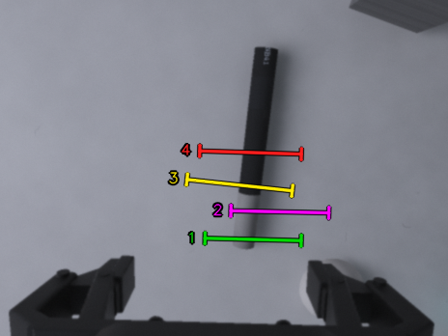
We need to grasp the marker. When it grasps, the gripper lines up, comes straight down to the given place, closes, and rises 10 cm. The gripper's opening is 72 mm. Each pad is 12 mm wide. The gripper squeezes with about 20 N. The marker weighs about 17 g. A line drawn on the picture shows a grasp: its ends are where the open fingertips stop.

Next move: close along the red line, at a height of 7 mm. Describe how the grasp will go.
It's held firmly, and lifts cleanly.
